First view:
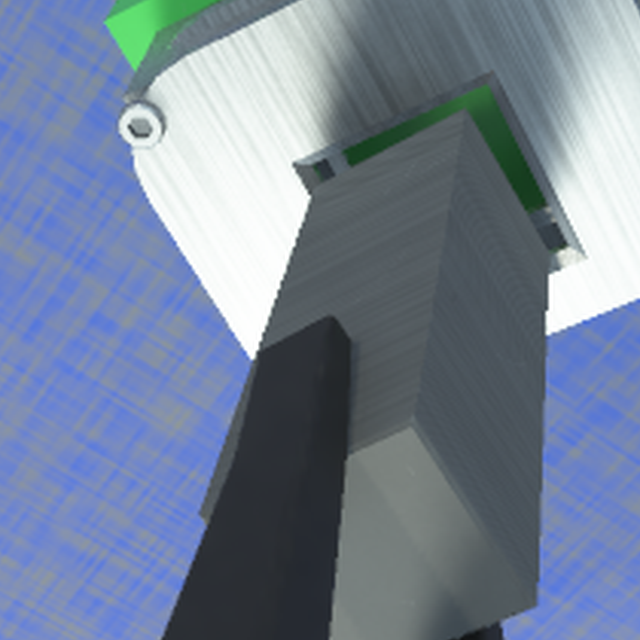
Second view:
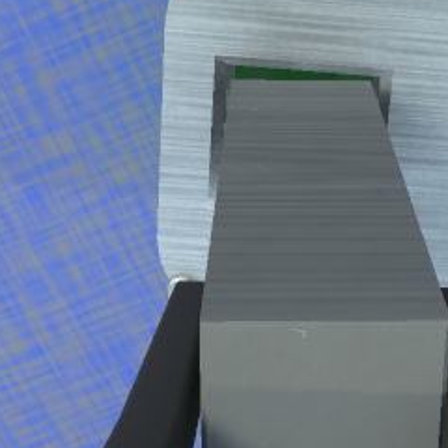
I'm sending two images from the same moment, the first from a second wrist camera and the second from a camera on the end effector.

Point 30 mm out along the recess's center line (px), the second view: (291, 214)
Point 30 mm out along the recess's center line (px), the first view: (431, 318)
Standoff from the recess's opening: 1.9 mm
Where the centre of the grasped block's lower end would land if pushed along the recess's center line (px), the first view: (433, 212)
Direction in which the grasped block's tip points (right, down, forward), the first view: [0.10, -0.51, 0.85]
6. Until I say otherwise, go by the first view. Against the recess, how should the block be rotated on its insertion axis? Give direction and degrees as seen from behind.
Clockwise 3°
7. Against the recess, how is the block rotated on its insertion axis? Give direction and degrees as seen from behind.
Anticlockwise 3°
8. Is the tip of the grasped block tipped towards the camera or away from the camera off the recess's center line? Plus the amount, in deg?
3° away
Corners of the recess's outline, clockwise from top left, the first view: (309, 169), (487, 88), (569, 252), (399, 323)
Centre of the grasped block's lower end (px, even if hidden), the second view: (299, 144)
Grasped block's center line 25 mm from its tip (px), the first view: (417, 297)
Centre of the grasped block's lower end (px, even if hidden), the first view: (432, 218)
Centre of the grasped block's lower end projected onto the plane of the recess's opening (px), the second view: (300, 140)
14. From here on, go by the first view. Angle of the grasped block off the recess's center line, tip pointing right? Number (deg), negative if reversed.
2
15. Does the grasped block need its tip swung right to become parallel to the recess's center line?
No
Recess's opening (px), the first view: (441, 211)
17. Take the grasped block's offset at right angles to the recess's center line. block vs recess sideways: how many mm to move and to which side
1.1 mm, right
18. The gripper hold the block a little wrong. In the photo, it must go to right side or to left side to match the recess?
Right side
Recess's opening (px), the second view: (297, 146)
